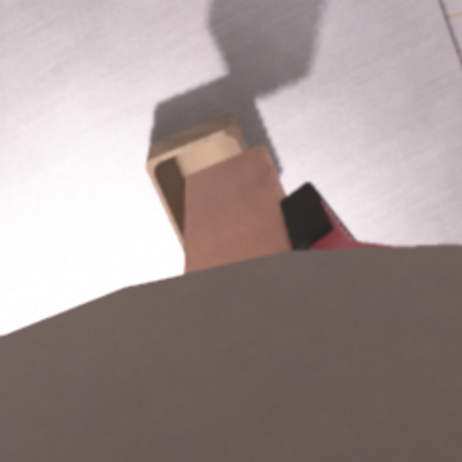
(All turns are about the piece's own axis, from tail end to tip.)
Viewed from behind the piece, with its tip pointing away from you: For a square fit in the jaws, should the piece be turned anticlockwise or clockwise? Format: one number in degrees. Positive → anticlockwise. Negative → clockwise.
14
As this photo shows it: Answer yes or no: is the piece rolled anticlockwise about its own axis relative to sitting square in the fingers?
No
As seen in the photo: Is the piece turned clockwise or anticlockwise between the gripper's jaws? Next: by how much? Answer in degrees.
Clockwise, 14°
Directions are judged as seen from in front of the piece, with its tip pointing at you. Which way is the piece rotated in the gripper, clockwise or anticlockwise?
Anticlockwise
